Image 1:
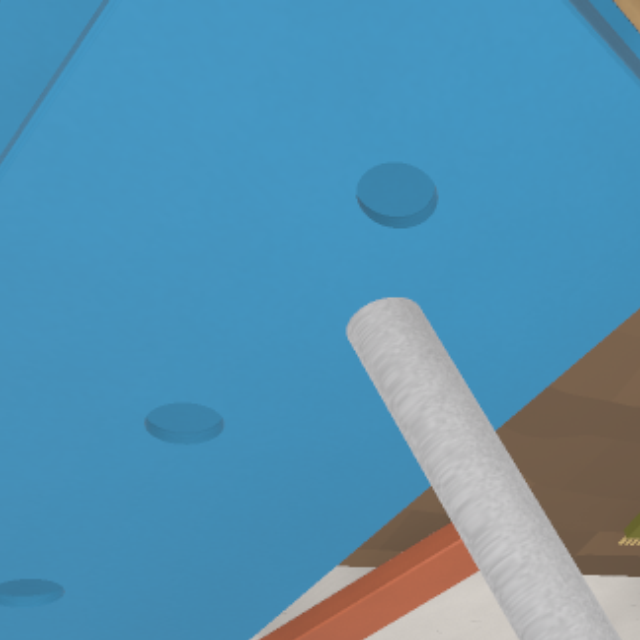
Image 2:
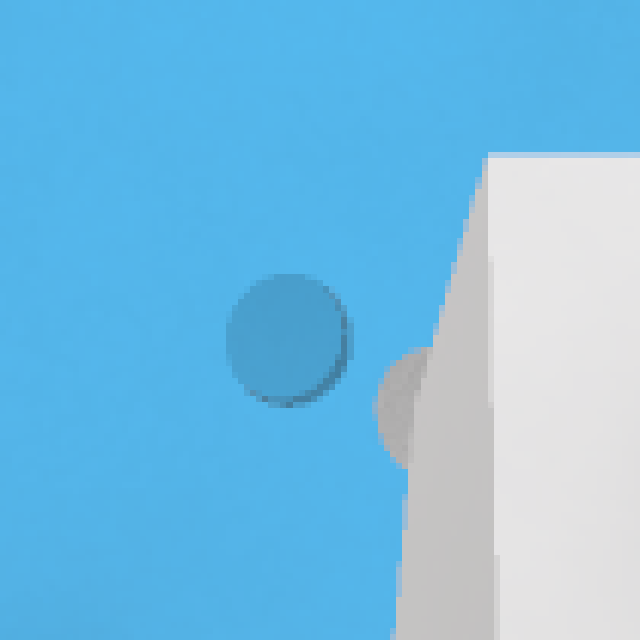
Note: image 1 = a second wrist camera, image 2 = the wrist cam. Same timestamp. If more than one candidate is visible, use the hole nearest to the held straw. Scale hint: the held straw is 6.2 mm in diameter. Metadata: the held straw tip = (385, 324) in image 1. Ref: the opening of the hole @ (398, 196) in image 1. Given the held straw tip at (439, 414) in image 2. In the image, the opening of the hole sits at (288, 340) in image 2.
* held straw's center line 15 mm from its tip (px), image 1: (469, 467)
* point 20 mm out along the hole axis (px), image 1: (443, 356)
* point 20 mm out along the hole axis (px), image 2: (394, 441)
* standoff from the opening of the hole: 14 mm
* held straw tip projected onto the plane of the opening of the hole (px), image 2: (363, 347)
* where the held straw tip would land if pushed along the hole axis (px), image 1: (360, 219)
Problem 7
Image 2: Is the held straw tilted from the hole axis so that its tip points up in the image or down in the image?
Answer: down
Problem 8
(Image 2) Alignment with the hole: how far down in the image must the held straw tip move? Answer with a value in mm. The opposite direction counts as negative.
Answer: 0
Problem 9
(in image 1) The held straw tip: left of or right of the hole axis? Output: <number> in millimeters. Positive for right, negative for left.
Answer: -4
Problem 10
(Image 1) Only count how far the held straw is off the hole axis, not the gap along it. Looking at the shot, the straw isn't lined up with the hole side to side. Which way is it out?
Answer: Left
